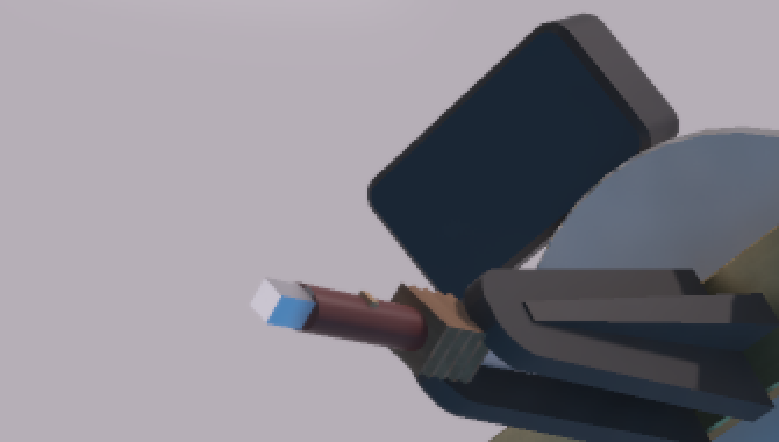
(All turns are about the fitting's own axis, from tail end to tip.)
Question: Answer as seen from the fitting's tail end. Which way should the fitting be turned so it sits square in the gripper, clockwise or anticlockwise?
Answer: Anticlockwise
